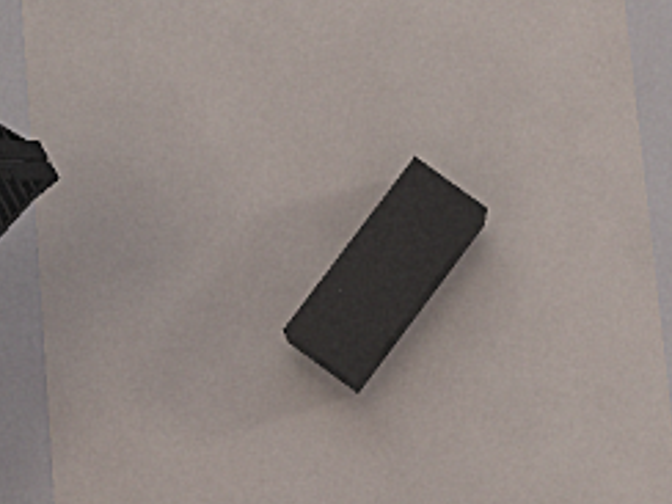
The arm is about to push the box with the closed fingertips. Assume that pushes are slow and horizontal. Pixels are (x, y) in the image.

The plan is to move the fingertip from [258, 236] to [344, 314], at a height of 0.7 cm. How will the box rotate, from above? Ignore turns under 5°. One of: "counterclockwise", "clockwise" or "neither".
counterclockwise
